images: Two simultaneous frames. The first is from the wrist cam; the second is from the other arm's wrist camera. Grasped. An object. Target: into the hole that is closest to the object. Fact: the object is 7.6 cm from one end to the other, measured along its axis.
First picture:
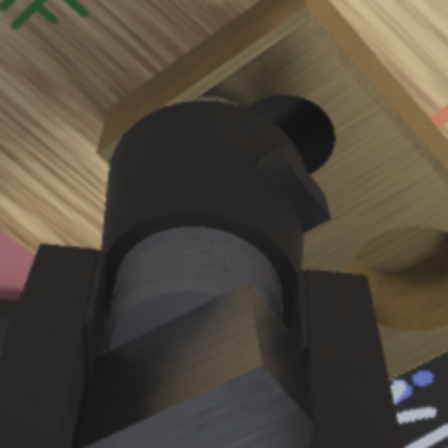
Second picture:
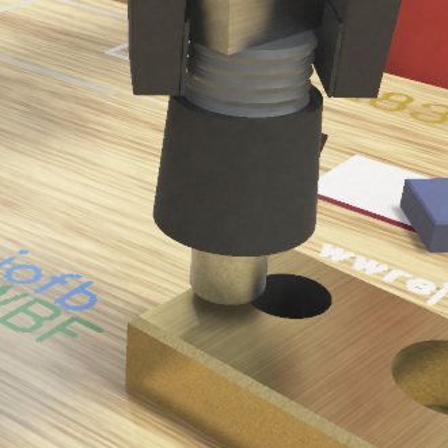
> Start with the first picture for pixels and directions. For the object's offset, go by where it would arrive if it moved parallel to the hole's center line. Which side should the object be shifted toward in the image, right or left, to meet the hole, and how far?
Right, 14 mm

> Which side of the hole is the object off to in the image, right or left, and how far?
Left, 14 mm

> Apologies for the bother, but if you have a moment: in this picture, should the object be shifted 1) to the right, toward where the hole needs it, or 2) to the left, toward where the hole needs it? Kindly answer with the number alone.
1

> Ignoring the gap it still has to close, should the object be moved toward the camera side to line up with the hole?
No

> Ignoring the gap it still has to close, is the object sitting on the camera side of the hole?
Yes
